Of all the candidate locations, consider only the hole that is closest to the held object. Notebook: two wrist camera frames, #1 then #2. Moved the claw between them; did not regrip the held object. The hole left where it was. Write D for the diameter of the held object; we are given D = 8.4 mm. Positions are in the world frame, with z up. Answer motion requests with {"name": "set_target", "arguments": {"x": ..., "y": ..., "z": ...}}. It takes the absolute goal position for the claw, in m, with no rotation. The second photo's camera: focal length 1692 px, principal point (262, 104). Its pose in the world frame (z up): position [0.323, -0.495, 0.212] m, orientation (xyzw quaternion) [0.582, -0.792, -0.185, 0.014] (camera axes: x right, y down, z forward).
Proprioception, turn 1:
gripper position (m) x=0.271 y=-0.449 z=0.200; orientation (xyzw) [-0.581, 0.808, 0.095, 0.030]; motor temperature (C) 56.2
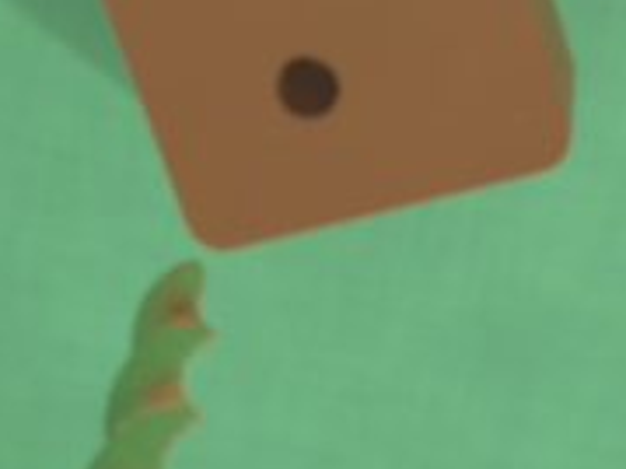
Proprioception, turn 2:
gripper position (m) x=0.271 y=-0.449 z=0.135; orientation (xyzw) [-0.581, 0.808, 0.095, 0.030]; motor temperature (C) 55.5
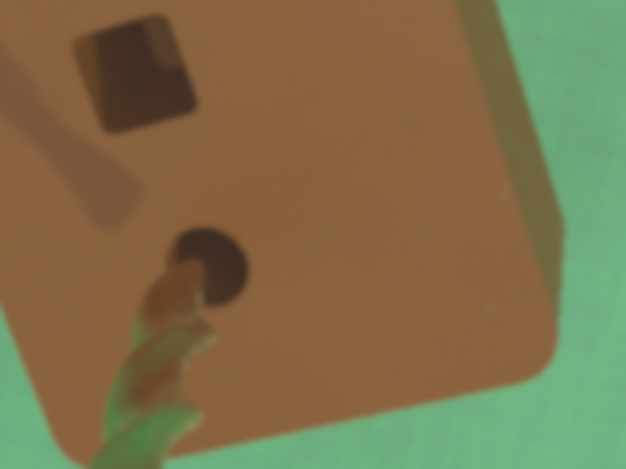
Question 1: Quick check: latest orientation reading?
[-0.581, 0.808, 0.095, 0.030]

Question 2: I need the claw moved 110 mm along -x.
{"name": "set_target", "arguments": {"x": 0.161, "y": -0.449, "z": 0.135}}
